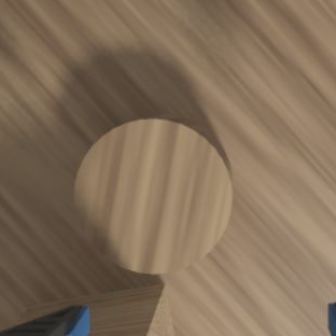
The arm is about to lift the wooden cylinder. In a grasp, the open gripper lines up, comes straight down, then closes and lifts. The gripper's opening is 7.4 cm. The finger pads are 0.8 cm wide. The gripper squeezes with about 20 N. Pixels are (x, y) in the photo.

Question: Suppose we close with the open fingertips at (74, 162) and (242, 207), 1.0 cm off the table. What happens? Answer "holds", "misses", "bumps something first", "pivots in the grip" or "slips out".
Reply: holds
